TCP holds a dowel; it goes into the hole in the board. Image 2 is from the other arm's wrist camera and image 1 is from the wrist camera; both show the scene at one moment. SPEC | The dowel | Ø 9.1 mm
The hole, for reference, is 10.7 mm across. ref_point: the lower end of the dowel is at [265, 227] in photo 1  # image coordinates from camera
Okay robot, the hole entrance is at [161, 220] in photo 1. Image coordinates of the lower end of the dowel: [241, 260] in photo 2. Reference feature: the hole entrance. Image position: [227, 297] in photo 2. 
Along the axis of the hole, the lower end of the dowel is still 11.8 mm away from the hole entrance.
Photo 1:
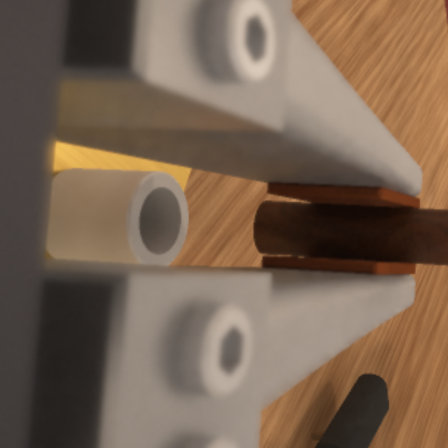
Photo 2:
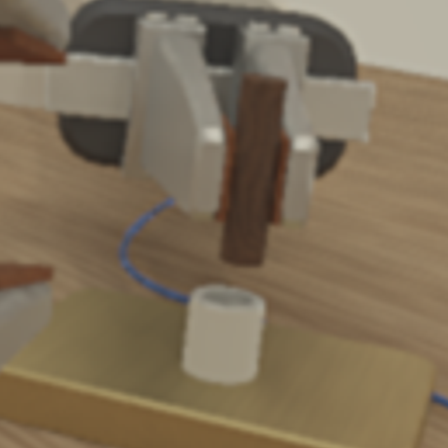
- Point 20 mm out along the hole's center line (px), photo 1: [276, 227]
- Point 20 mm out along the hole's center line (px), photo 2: [238, 206]
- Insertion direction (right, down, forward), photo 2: [-0.10, 0.98, 0.16]
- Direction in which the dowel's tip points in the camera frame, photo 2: [-0.10, 0.97, 0.22]
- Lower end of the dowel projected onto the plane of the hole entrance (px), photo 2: [234, 316]
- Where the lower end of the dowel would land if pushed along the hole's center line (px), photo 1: [203, 224]
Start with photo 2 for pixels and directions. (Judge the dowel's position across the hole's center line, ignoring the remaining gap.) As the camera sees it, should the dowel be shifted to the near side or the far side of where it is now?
the far side
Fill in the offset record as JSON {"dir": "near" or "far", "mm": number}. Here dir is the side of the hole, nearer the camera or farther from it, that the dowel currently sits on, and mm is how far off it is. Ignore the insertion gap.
{"dir": "near", "mm": 11.6}
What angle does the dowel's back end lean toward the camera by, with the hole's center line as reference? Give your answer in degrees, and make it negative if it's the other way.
3
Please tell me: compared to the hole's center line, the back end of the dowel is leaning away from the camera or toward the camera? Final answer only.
Toward
